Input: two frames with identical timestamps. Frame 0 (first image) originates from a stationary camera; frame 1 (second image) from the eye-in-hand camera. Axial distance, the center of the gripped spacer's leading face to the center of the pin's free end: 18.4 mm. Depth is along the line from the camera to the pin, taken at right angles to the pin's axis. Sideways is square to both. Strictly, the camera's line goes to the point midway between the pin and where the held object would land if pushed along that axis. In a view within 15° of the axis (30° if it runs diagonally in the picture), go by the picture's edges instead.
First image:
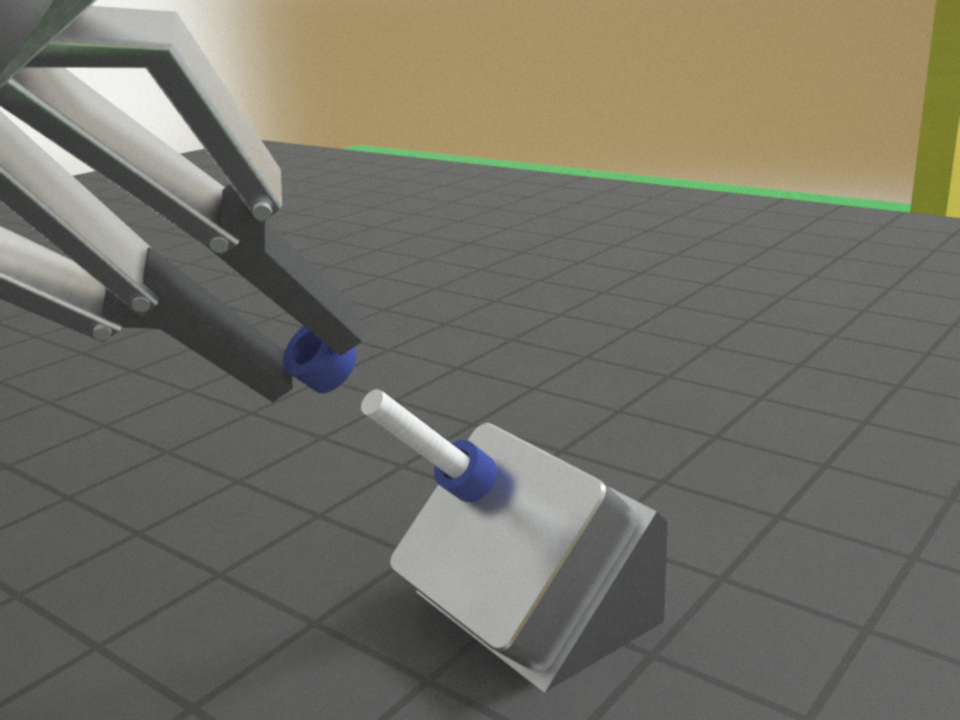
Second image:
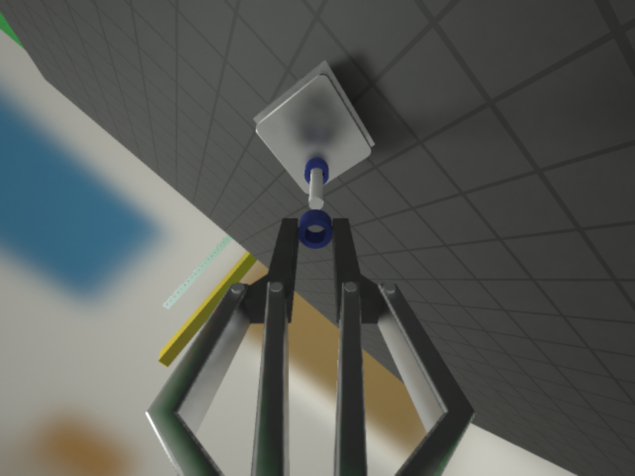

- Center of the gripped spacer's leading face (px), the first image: (333, 366)
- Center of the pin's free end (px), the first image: (372, 401)
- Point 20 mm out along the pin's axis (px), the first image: (330, 370)
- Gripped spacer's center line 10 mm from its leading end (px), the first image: (311, 351)
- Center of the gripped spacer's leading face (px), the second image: (315, 223)
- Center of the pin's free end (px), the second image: (316, 204)
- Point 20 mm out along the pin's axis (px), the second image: (315, 220)
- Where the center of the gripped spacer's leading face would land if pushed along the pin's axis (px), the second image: (316, 208)
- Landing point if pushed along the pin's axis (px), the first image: (371, 395)
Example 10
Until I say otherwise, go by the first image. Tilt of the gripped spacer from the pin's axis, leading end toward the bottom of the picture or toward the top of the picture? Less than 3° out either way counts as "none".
none
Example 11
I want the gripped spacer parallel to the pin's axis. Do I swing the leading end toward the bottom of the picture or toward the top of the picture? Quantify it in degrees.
1° down
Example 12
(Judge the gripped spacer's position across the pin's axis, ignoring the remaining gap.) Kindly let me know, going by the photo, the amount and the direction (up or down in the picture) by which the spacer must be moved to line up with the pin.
Down, 1.5 mm
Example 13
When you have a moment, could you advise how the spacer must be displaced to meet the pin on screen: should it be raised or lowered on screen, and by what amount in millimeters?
Lowered, 1.5 mm
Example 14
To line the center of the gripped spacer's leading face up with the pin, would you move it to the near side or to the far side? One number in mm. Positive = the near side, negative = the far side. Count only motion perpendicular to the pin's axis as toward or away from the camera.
2.5
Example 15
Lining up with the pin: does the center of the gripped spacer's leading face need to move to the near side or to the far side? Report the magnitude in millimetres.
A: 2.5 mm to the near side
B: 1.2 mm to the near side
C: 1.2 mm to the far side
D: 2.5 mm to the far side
A
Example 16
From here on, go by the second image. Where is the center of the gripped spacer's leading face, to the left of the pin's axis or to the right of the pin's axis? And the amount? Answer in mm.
0.1 mm right
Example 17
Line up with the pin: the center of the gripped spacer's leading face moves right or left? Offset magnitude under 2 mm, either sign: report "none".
none
